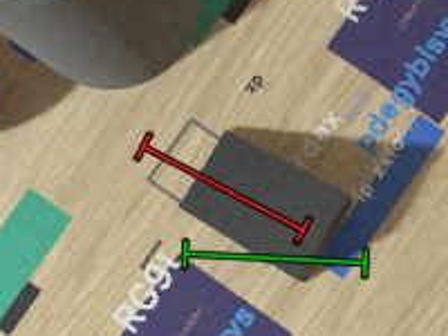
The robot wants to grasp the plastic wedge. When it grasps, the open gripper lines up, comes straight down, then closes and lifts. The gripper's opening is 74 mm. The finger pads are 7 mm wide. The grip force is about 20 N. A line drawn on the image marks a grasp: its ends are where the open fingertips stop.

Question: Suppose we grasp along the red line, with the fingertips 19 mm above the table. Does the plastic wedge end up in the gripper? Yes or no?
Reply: No
